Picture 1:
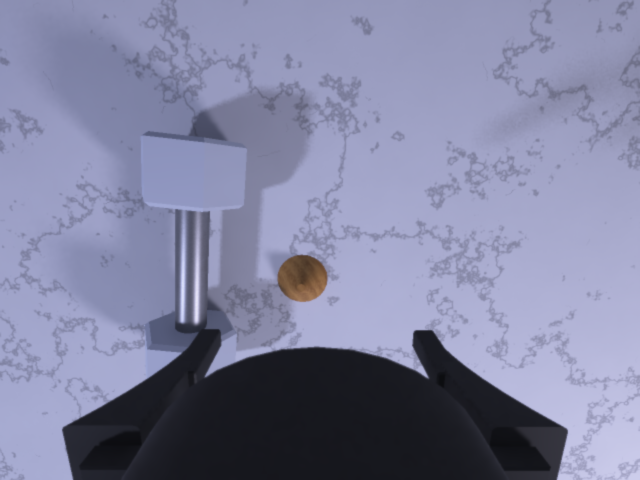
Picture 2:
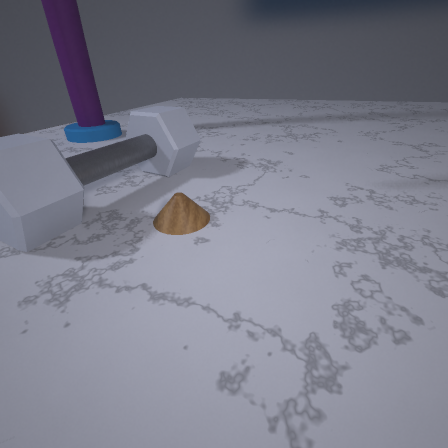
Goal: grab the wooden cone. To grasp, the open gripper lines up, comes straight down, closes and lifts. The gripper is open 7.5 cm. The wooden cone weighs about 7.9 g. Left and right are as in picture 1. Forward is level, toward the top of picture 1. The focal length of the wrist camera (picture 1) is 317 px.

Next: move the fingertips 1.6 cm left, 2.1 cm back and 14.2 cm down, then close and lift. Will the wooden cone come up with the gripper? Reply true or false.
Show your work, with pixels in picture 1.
Open fingertips: [255, 269] and [343, 270]
Their height above the table: 1.2 cm
Way in: clear.
The fingers overlap it by 0.2 cm from their tips.
They meet a corner or a slope.
That's too steep for friction to hold.
Answer: false

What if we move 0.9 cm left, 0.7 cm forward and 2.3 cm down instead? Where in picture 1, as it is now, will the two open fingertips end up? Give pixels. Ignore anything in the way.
[216, 296] and [379, 297]

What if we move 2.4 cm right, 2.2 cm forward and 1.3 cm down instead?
[285, 271] and [464, 273]

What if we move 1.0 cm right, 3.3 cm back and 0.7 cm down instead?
[254, 397] and [425, 398]

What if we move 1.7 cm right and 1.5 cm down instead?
[271, 319] and [442, 320]

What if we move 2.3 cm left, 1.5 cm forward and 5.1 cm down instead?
[205, 262] and [345, 263]

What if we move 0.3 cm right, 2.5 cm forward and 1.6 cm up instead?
[210, 295] and [441, 296]

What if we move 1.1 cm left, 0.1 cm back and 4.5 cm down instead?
[226, 293] and [367, 294]

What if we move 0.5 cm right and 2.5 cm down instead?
[248, 308] and [407, 309]
